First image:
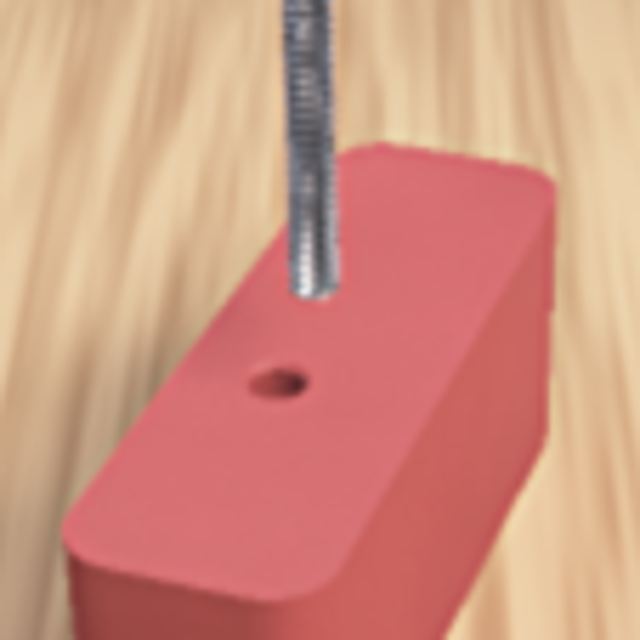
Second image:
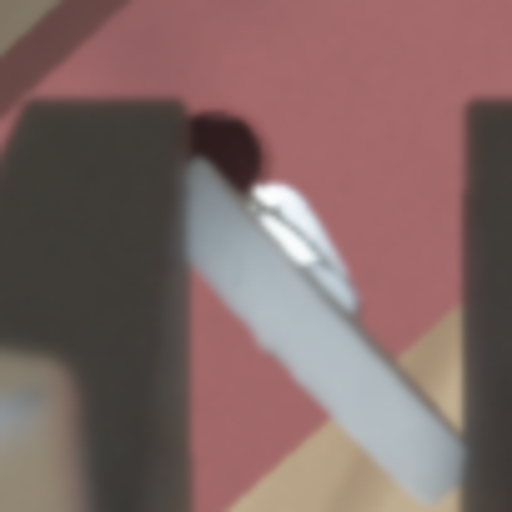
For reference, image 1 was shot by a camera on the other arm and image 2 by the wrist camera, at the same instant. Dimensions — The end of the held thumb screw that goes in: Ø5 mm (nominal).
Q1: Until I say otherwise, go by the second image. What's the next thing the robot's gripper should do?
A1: Tilt the held thumb screw's rear end 3.7° left and 7.7° down in the image, pivoting on its leading end. Shift the held thumb screw 3.4 mm left and 1.7 mm up in the image. Then push it straight in.
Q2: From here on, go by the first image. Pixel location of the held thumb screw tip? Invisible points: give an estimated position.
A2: (314, 290)
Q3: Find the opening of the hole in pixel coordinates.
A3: (276, 380)
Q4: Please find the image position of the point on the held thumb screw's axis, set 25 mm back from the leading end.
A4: (307, 31)
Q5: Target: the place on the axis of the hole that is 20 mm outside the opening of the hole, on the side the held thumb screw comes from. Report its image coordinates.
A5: (270, 197)
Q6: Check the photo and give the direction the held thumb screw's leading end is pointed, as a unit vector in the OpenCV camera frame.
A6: [0.00, 0.87, 0.49]
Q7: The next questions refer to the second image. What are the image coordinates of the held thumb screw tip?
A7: (270, 231)
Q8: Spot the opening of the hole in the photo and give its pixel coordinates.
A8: (213, 160)
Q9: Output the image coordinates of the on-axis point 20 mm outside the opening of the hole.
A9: (201, 247)
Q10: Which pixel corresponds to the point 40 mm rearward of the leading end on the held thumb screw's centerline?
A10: (315, 335)
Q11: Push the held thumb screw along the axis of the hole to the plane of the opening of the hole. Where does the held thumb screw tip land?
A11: (273, 188)
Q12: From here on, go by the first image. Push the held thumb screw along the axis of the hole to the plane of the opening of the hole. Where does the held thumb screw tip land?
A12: (316, 379)
